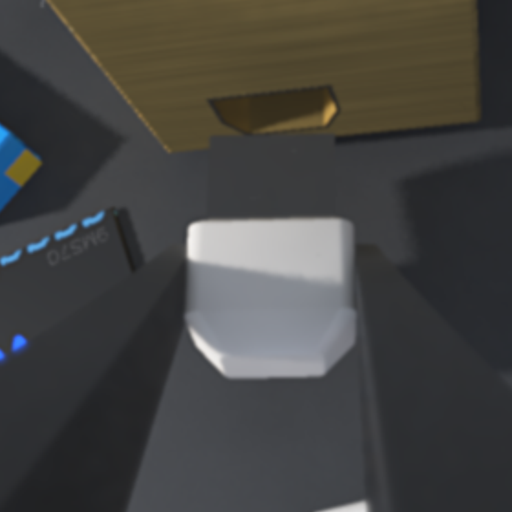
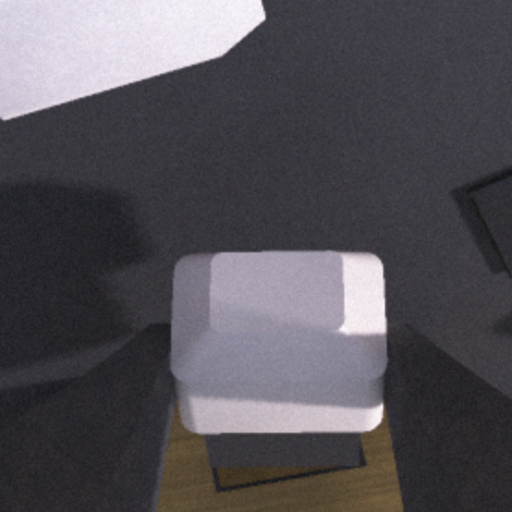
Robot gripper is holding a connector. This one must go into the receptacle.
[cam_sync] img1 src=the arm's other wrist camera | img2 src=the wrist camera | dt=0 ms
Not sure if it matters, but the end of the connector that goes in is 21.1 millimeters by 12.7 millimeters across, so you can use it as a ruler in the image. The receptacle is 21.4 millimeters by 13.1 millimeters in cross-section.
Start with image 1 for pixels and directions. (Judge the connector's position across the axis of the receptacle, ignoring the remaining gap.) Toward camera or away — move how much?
4.0 mm away from the camera.
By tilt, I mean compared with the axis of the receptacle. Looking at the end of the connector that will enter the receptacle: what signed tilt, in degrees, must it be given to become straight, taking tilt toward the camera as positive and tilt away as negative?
5°
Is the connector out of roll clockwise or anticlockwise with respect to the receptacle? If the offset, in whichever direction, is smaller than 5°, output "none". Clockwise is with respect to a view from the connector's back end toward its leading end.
clockwise
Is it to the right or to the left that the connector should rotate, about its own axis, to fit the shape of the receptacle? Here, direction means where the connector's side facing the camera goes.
left
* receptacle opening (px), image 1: (278, 112)
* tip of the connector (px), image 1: (274, 154)
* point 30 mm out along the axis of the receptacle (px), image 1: (275, 264)
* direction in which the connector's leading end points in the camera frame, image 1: [-0.02, -0.91, 0.42]
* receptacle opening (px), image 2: (282, 437)
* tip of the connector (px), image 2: (284, 426)
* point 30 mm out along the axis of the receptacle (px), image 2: (281, 329)
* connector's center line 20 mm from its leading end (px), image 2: (280, 363)
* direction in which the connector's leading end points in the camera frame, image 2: [0.02, 0.51, 0.86]
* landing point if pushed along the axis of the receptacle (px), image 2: (284, 460)
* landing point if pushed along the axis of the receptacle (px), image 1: (275, 101)
